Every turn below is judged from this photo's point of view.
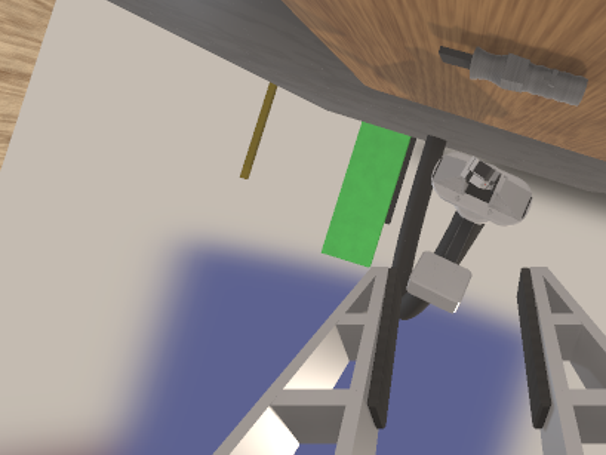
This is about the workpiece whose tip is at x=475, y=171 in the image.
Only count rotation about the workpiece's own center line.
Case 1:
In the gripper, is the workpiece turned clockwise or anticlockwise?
clockwise
